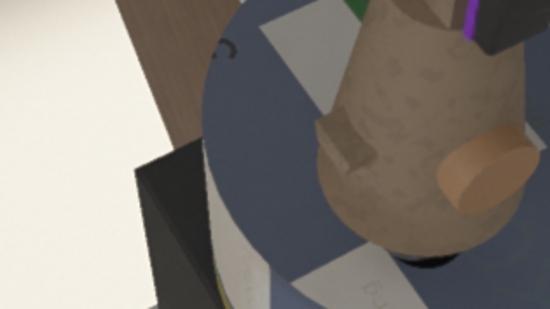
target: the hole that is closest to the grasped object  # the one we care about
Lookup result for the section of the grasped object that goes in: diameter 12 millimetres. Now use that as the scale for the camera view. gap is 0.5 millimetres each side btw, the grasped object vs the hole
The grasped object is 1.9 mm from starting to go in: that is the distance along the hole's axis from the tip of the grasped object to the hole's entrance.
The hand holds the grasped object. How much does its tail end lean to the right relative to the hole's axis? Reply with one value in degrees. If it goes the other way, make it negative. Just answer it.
0.0
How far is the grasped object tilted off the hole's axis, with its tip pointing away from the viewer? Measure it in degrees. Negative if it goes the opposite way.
0.0
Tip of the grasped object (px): (410, 226)
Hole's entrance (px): (423, 231)
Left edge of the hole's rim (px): (381, 223)
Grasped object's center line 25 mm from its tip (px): (426, 133)
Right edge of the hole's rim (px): (465, 238)
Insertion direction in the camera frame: [0.00, 0.59, 0.81]
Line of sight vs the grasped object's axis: 30.3°
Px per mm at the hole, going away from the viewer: 5.7
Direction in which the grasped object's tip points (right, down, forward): [0.00, 0.59, 0.81]
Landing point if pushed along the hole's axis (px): (409, 232)
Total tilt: 0.0°
